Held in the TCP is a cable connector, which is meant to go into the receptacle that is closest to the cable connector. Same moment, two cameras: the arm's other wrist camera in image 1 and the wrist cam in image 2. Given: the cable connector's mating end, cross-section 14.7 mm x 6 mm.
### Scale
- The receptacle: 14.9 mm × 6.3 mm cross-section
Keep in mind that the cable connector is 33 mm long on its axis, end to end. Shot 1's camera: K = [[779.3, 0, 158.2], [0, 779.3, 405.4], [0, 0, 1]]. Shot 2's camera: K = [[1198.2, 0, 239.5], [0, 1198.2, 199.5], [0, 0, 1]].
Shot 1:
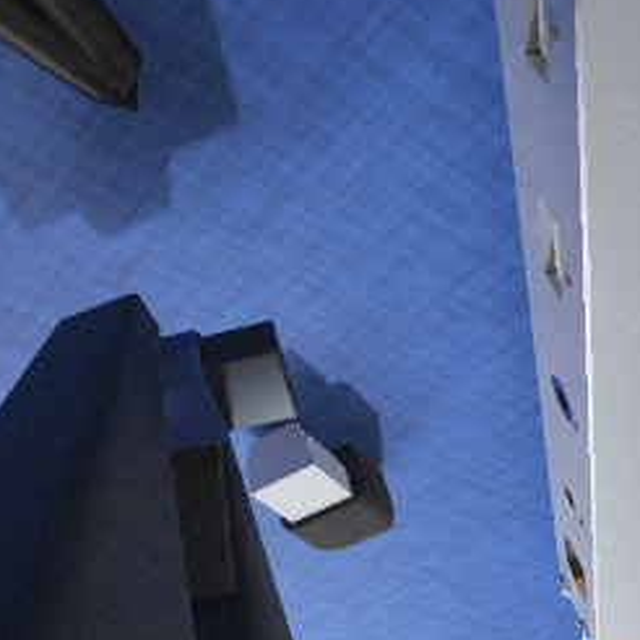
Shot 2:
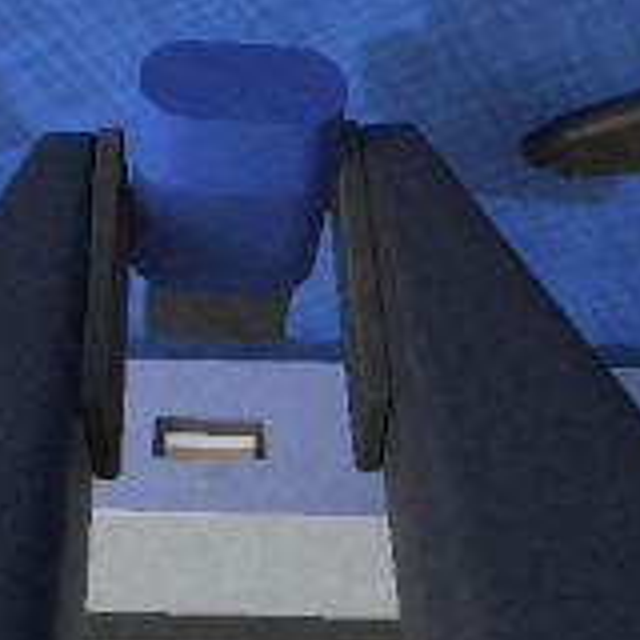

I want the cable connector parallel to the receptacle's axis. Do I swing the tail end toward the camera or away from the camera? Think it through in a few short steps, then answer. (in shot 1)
If it were straight, the cable connector would be seen about 97° from end-on
It's seen about 94° from end-on
Its tail end leans 97 - 94 = 3° toward the camera, so its tip points away from the camera
So: Away

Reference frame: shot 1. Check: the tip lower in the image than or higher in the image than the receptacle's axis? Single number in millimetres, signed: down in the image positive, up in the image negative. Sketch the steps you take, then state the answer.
Tip at (285, 369), receptacle at (550, 251)
Gap along the axis ≈ 37.1 mm
Pushed straight in, it lands at (568, 270)
Its miss has a component of 23.4 px down in the image
Scale that way ≈ 7.81 px/mm
Offset = 23.4 / 7.81 = 3.0 mm
So: 3.0

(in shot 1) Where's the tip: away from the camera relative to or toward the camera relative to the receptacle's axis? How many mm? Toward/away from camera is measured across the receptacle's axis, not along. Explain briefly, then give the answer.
Shot 1: tip at (285, 369), receptacle at (550, 251)
Shot 2: tip at (213, 316), receptacle at (209, 438)
Let g be the gap along the axis, d the offset away from shot 1's camera, and s the offset downward in shot 1
s ≈ 3.0 mm
In shot 1 it looks 35.2 mm out along the axis: 0.98 g + 0.21 d = 35.2
In shot 2 it looks 1.3 mm across the axis (right is positive): -0.68 d - 0.74 s = 1.3
Solving: g = 37.0 mm, d = -5.2 mm
So: Toward, 5.2 mm

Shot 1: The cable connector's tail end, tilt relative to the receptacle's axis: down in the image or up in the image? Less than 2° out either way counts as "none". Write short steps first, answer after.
Tip at (285, 369)
10 mm back along its center line: (215, 385)
If it were straight, that would be at (218, 393)
The difference has a component of 8.3 px up in the image
At about 7.07 px/mm, that's 8.3 / 7.07 = 1.2 mm
Its tail end leans asin(1.2 / 10) = 7° that way, so its tip points down in the image
So: Up
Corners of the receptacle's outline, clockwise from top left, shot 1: (537, 194), (557, 225), (562, 304), (544, 273)
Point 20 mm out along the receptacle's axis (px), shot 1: (399, 305)
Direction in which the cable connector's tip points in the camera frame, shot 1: [0.95, -0.21, -0.24]
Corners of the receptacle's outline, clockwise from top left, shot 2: (154, 416), (266, 418), (265, 460), (151, 458)
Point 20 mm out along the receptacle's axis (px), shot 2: (203, 357)
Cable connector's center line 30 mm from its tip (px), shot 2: (240, 108)
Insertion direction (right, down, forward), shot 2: [0.01, 0.64, 0.77]
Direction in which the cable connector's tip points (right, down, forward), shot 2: [-0.10, 0.68, 0.73]
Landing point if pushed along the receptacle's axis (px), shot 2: (222, 477)
